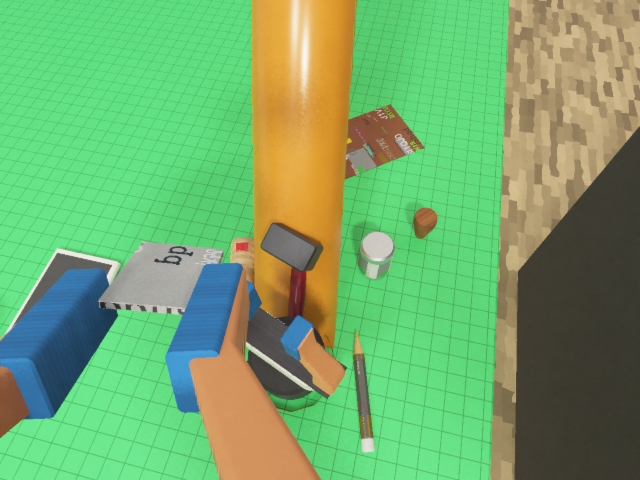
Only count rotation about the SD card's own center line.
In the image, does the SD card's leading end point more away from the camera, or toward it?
Away

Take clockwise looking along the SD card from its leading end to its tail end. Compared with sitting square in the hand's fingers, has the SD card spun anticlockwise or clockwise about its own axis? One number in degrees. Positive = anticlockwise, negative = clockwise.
+9

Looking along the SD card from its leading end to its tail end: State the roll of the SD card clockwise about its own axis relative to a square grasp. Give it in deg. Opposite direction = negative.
-9
